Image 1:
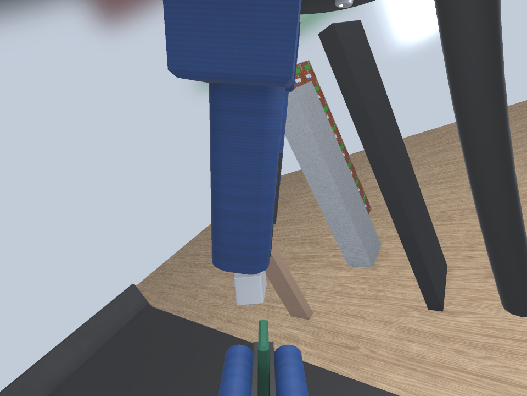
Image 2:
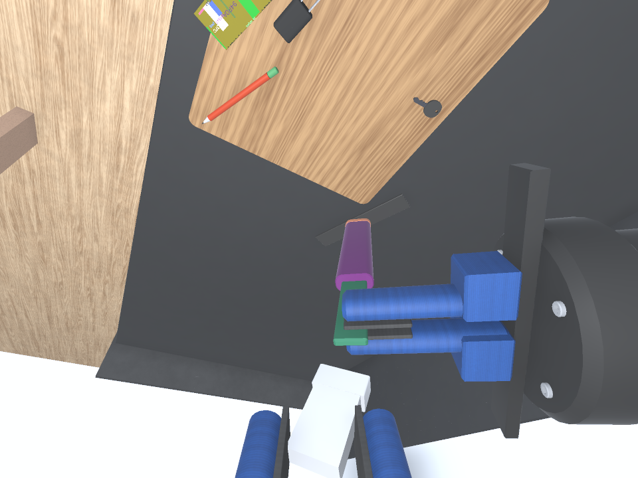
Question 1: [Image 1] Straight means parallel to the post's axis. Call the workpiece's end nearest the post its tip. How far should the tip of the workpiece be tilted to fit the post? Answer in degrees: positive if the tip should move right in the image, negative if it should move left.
-6°
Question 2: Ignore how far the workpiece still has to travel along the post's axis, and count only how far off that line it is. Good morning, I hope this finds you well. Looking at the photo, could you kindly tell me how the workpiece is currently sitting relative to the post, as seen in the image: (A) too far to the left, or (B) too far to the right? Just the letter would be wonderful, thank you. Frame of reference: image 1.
A
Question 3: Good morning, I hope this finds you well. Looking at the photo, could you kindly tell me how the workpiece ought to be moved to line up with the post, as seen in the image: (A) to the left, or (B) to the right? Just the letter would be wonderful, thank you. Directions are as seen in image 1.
B
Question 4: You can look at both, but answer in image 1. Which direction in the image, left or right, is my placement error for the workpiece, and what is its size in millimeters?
Left, 3.4 mm
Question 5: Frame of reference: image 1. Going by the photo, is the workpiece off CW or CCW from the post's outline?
It's off 3° CW.
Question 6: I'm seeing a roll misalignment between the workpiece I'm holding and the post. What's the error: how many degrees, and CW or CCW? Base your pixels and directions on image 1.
3° CW
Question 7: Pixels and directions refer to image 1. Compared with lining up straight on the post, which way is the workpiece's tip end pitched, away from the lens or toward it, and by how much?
Toward the lens, 15°
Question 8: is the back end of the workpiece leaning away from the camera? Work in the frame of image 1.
yes
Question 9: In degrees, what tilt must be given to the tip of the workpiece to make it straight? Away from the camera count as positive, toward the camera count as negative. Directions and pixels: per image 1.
+15°
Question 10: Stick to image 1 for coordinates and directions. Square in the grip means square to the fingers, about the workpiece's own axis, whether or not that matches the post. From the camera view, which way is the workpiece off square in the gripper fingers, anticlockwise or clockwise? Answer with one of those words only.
anticlockwise
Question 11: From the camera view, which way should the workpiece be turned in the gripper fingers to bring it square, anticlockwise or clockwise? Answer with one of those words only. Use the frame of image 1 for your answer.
clockwise
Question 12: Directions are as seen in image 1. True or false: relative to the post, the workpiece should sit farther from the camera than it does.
False
